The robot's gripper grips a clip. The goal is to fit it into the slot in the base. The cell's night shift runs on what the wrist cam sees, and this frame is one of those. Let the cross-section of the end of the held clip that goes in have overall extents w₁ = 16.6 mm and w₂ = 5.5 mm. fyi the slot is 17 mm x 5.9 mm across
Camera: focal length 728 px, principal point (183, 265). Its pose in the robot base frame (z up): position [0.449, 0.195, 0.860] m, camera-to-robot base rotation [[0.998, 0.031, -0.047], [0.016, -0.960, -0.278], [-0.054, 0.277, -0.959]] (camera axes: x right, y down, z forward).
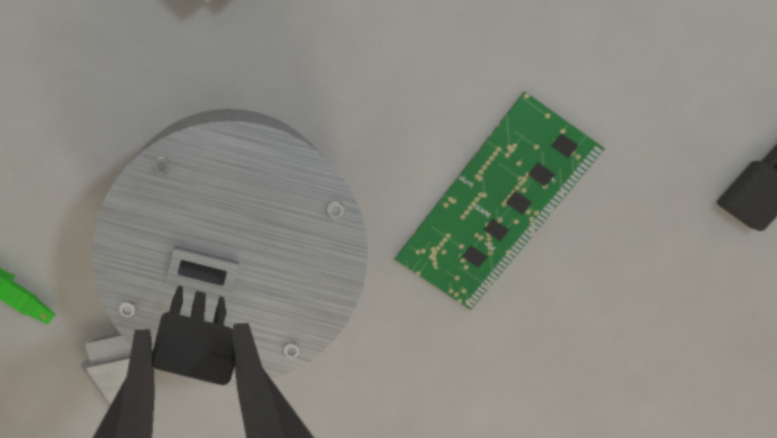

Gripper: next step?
It's lined up and straight, so slide it straight in.
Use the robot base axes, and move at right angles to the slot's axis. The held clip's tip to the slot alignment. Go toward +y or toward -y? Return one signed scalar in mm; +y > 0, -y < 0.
0.0
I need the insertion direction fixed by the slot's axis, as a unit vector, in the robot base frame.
[0.00, 0.00, -1.00]
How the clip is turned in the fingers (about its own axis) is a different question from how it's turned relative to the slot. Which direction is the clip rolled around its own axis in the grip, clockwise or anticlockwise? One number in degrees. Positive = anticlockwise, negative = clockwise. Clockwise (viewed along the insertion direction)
-17
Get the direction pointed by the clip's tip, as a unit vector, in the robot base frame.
[0.00, 0.00, -1.00]
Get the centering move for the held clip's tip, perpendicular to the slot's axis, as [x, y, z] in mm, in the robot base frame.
[0.2, 0.0, 0.0]
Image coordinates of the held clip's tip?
(199, 299)
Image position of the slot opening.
(202, 272)
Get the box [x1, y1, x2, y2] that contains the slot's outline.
[176, 259, 228, 286]
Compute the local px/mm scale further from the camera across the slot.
2.7
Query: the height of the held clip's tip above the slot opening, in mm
28.7
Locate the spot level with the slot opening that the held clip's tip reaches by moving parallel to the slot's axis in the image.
(201, 272)
